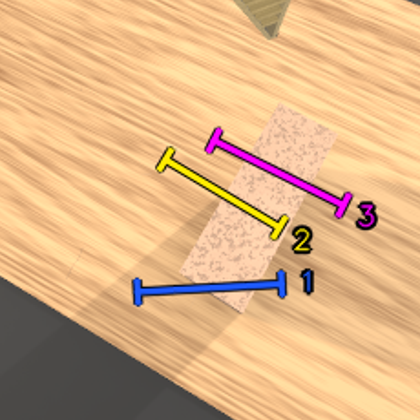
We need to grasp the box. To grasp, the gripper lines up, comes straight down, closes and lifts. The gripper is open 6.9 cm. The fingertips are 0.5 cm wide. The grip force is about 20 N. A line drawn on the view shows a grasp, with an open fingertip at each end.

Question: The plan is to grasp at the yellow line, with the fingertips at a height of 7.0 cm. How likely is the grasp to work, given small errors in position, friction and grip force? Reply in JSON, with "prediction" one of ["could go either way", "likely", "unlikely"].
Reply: {"prediction": "unlikely"}
